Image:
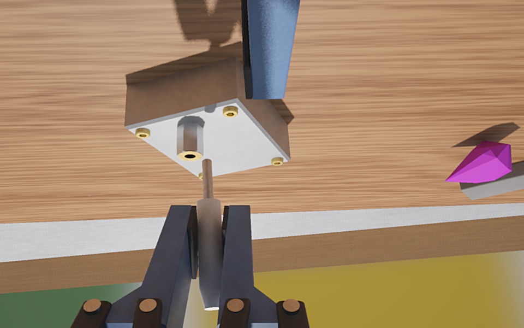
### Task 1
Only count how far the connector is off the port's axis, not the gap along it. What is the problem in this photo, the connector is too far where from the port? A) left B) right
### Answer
B

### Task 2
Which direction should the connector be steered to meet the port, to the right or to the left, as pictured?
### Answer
It should be steered to the left.

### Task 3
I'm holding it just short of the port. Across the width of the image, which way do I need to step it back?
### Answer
To the left.

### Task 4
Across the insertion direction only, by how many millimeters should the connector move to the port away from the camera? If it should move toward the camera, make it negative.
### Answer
+6 mm

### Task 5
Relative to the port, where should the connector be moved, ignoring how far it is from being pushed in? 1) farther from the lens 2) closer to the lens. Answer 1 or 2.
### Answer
1
